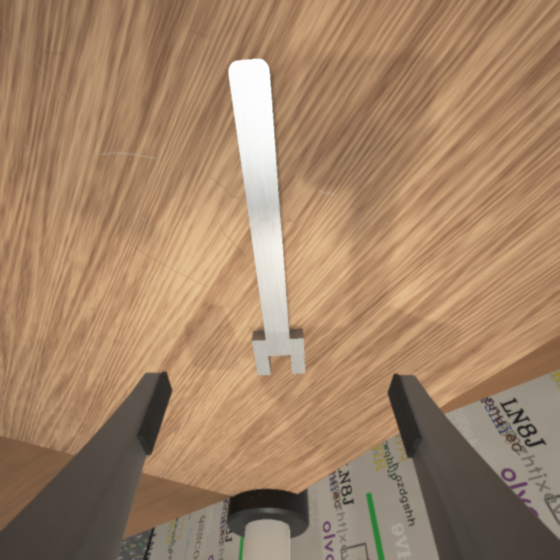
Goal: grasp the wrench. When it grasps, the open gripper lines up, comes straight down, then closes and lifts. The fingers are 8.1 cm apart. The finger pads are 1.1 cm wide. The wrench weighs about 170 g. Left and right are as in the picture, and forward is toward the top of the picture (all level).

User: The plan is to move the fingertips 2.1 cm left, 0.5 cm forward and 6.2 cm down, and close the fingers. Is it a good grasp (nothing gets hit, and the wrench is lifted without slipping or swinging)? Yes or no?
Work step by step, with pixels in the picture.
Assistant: Open fingertips: (163, 275) and (318, 276)
Their height above the table: 0.4 cm
Way in: clear.
The fingers overlap it by 0.4 cm from their tips.
Width at the pads: 1.3 cm
Once gripped, the pads press on it head-on.
Weight: about 170 g
Center of mass: (271, 274), 0.1 cm horizontally from the middle of where it's gripped
The pads can hold that.
Answer: Yes
